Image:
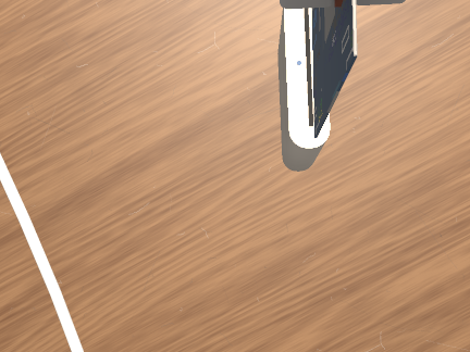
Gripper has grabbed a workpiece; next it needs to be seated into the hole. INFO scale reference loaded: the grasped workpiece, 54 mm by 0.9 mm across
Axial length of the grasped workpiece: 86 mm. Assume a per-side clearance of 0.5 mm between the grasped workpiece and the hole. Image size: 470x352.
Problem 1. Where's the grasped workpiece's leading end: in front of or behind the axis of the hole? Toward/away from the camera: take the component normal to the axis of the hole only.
in front

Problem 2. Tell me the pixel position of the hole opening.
x=308, y=62

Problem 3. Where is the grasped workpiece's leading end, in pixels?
x=314, y=66

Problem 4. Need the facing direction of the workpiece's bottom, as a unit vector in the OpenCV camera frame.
[0.06, 0.01, 1.00]

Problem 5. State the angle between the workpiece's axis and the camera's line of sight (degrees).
20

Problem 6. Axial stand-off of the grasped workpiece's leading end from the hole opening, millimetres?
32.3 mm

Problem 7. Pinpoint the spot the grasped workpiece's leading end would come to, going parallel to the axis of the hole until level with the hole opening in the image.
x=306, y=92
